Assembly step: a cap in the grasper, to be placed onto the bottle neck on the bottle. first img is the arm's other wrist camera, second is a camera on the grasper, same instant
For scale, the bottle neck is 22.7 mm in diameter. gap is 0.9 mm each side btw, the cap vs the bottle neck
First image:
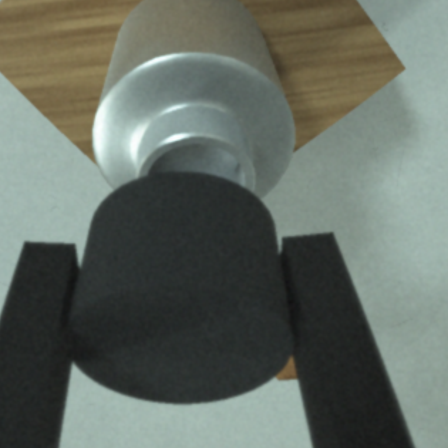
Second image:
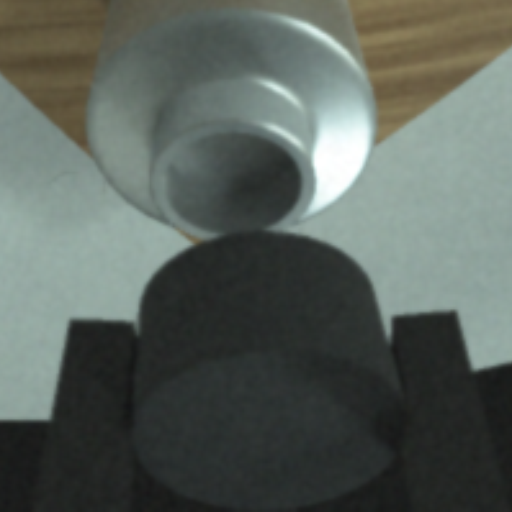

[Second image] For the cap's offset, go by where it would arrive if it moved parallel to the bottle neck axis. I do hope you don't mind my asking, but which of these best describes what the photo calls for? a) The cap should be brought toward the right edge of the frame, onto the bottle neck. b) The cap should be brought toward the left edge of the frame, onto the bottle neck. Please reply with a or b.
b
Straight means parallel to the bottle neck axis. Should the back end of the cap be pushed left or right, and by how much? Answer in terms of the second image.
Left, 2°
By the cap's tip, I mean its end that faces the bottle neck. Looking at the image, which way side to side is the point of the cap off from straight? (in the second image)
Left
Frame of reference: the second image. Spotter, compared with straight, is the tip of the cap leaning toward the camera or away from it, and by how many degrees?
Away from the camera, 2°
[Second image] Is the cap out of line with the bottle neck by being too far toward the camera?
No
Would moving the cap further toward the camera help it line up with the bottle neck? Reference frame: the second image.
Yes
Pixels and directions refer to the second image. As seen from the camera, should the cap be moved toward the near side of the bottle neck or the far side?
near
